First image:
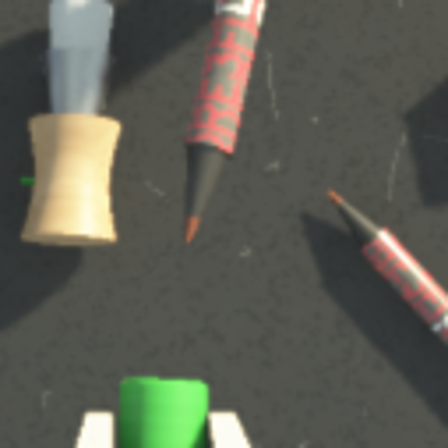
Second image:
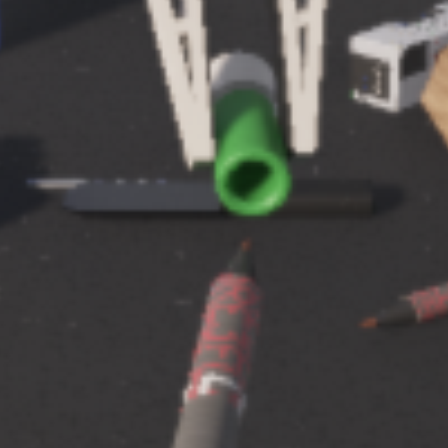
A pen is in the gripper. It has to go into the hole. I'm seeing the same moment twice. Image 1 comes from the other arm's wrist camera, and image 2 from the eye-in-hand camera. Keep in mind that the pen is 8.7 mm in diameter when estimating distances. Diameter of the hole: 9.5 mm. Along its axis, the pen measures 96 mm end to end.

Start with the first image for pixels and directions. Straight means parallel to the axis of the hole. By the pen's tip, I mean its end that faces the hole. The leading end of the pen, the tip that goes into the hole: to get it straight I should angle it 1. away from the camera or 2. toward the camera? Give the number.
1
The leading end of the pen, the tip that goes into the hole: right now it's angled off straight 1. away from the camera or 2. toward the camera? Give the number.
2
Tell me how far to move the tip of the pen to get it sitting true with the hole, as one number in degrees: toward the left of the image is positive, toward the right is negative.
-11°
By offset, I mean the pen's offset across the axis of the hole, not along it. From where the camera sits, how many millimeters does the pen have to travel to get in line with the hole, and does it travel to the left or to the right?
3.2 mm, to the left
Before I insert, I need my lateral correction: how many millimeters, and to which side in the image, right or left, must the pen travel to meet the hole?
3.2 mm, left
